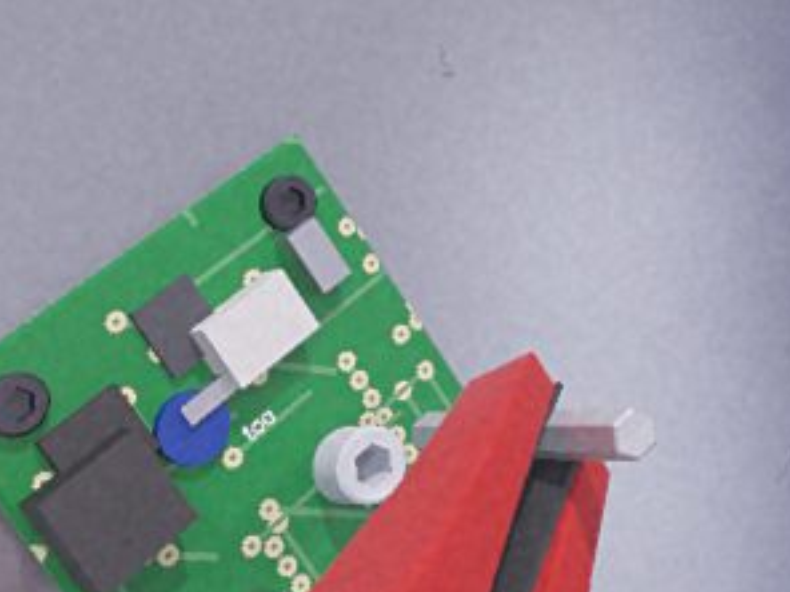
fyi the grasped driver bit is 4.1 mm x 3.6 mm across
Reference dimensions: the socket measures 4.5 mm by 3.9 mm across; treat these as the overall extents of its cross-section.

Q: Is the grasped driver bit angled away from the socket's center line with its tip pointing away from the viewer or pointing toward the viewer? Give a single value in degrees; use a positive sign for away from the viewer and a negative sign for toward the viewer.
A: +6

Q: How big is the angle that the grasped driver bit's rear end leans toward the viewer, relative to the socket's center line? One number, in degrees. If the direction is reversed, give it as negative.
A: +6

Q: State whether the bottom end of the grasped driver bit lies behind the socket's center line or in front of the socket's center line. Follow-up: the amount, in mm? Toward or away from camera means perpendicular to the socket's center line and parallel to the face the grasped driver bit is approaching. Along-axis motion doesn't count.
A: Behind, 0.5 mm

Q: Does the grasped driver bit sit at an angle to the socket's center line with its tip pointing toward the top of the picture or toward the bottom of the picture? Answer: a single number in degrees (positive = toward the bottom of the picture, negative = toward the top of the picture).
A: 0

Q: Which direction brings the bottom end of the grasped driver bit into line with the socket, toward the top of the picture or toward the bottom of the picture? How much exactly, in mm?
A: Down, 3.0 mm

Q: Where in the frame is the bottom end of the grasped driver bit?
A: (428, 433)

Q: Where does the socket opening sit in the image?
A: (373, 465)

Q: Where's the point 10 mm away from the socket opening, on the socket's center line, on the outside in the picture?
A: (420, 466)

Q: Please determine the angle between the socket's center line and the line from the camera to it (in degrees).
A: 26°

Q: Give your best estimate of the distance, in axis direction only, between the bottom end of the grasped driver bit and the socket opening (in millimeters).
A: 10.3 mm

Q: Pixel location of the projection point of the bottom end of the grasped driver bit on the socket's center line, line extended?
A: (421, 466)

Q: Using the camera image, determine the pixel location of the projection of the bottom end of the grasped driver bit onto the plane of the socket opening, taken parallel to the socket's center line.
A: (380, 434)
